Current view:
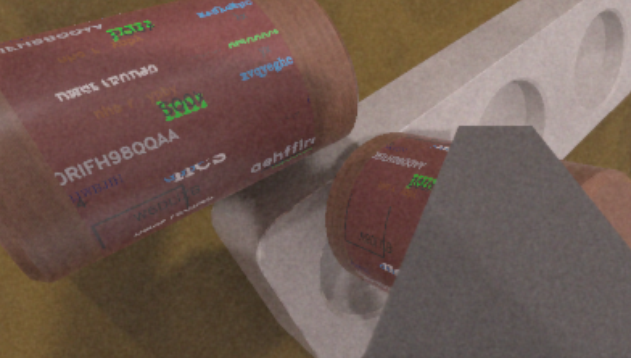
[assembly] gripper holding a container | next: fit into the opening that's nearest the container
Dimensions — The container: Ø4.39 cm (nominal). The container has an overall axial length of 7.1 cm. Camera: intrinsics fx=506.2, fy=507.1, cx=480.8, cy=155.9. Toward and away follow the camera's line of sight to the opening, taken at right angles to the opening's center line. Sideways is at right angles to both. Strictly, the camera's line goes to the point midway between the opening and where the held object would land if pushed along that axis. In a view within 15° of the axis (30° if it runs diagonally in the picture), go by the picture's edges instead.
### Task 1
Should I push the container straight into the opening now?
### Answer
No. Tilt the container's tail end 6° down in the image and 6° farther from the camera, pivoting on its leading end. Move the container 12.2 mm down in the image and 19.6 mm farther from the camera. Then push it straight in.
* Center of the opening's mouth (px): (385, 249)
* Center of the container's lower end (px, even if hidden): (388, 205)
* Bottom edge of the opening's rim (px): (346, 314)
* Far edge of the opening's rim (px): (423, 270)
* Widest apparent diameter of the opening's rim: 148 px
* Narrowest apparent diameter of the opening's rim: 96 px
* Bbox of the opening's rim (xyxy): [322, 182, 437, 316]
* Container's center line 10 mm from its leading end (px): (410, 212)
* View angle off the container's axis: 40°
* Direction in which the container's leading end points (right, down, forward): [-0.74, -0.14, 0.66]
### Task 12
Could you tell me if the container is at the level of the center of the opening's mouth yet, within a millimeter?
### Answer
No
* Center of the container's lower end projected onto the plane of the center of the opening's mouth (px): (368, 194)
